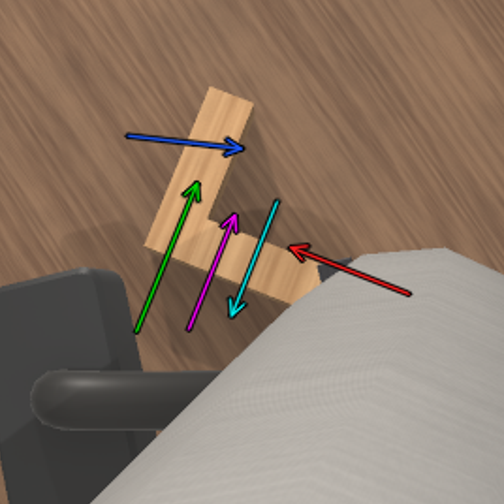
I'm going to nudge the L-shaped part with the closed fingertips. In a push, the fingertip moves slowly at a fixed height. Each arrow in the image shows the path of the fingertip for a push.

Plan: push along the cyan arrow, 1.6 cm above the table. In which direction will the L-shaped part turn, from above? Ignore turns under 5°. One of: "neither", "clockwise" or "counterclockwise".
clockwise
